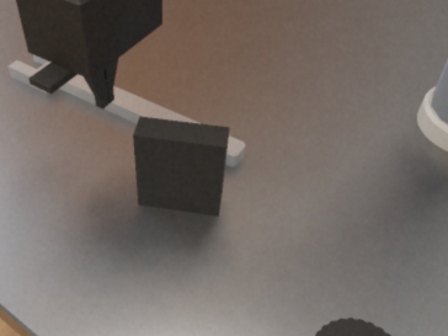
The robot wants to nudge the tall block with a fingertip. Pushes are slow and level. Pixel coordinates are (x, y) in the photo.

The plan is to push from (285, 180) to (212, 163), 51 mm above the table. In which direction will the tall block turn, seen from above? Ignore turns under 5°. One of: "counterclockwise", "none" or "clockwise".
none
